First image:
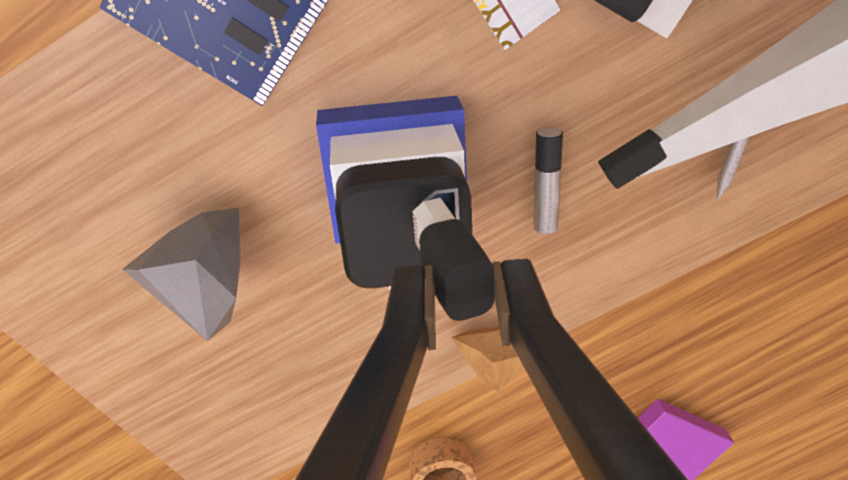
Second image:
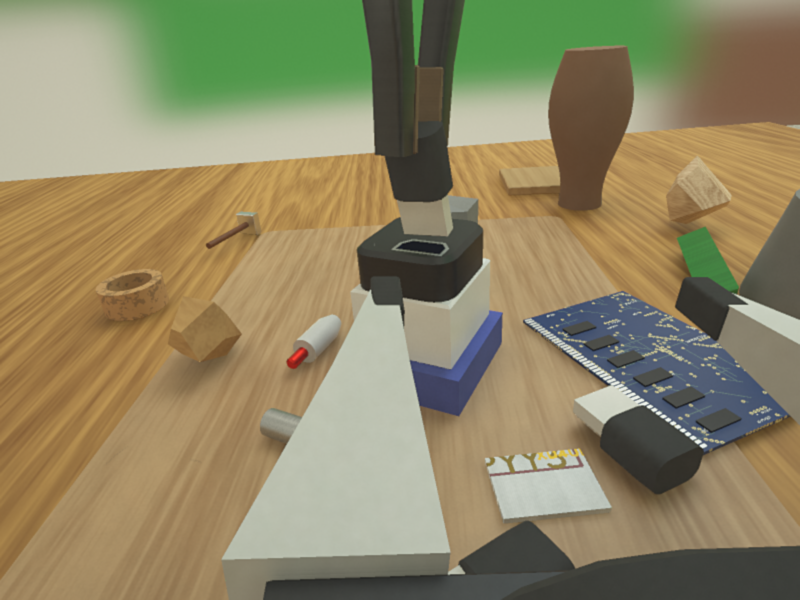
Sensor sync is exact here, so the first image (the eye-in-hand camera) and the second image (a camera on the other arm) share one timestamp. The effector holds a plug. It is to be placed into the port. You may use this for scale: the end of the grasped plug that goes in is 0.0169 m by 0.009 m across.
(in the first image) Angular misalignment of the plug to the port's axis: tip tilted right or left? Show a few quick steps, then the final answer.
Tip at (427, 223)
30 mm back along its center line: (462, 278)
If it were straight, that would be at (440, 277)
The difference has a component of 20.6 px right
At about 3.65 px/mm, that's 20.6 / 3.65 = 5.6 mm
Its tail end leans asin(5.6 / 30) = 11° that way, so its tip points left
=> Left
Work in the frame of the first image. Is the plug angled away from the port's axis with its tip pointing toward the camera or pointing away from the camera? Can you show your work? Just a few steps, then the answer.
If it were straight, the plug would be seen about 30° from end-on
It's seen about 36° from end-on
Its tail end leans 36 - 30 = 6° away from the camera, so its tip points toward the camera
=> Toward
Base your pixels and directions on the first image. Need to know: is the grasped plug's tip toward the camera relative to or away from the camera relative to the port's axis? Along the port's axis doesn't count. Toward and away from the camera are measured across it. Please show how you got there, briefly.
The first image: tip at (427, 223), port at (441, 217)
The second image: tip at (430, 228), port at (422, 246)
Let g be the gap along the axis, d the offset away from the first image's camera, and s the offset to the right in the first image
s ≈ -4.7 mm
In the first image it looks 0.8 mm out along the axis: 0.49 g + 0.87 d + 0.02 s = 0.8
In the second image it looks 6.3 mm out along the axis: 0.93 g + 0.1 d - 0.36 s = 6.3
Solving: g = 5.2 mm, d = -1.9 mm
=> Toward
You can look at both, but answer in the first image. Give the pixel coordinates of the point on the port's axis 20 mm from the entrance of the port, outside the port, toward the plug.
(450, 249)
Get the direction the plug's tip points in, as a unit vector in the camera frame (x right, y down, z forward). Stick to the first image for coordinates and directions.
[-0.31, -0.52, 0.80]
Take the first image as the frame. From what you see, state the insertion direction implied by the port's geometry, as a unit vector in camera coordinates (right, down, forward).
[-0.11, -0.51, 0.86]
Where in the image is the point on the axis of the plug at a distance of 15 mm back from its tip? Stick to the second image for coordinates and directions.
(423, 190)
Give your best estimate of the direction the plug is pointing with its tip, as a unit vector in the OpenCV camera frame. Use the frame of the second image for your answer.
[0.21, 0.78, 0.59]
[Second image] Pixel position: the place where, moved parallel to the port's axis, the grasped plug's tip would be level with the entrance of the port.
(430, 242)
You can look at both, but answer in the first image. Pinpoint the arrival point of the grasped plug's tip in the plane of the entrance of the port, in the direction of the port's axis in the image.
(425, 215)
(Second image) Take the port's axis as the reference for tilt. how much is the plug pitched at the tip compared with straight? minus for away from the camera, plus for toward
-9°
